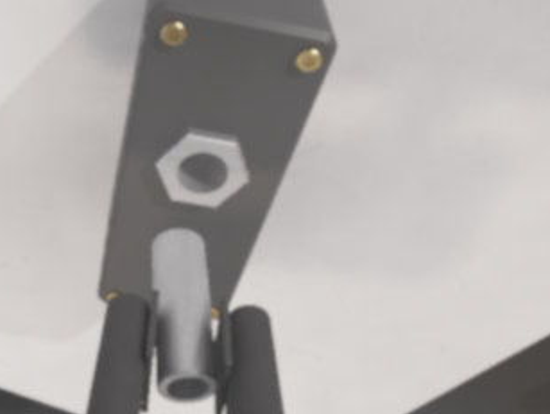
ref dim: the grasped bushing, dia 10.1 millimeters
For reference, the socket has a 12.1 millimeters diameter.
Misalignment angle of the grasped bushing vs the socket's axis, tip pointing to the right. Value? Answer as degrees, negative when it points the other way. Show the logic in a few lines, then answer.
Tip at [178, 247]
30 mm back along its center line: [187, 380]
If it were straight, that would be at [174, 377]
The difference has a component of 13.0 px to the right
At about 6.12 px/mm, that's 13.0 / 6.12 = 2.1 mm
Its rear end leans asin(2.1 / 30) = 4° that way, so its tip points to the left
=> -4
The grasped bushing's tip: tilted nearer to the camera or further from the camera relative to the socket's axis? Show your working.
Tip at [178, 247]
30 mm back along its center line: [187, 380]
If it were straight, that would be at [174, 377]
The difference has a component of 3.6 px further from the camera
At about 3.44 px/mm, that's 3.6 / 3.44 = 1.0 mm
Its rear end leans asin(1.0 / 30) = 2° that way, so its tip points nearer to the camera
=> Nearer
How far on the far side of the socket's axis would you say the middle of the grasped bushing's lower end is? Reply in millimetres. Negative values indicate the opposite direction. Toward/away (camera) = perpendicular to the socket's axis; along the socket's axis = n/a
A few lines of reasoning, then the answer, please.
Tip at [178, 247], socket at [202, 173]
Gap along the axis ≈ 28.3 mm
Pushed straight in, it lands at [180, 159]
Its miss has a component of 14.6 px nearer to the camera
Scale that way ≈ 3.5 px/mm
Offset = 14.6 / 3.5 = 4.2 mm
=> -4.2
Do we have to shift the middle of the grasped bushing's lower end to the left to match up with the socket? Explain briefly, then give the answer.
Tip at [178, 247], socket at [202, 173]
Gap along the axis ≈ 28.3 mm
Pushed straight in, it lands at [180, 159]
Its miss has a component of 21.9 px to the left
Scale that way ≈ 4.39 px/mm
Offset = 21.9 / 4.39 = 5.0 mm
=> No
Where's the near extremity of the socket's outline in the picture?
[203, 152]
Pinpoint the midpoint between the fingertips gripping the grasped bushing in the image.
[186, 320]
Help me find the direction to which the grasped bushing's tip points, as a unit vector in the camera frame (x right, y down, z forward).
[-0.02, -0.74, 0.67]
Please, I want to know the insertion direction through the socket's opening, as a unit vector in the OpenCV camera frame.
[0.05, -0.72, 0.70]
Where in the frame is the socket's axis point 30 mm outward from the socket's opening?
[203, 268]
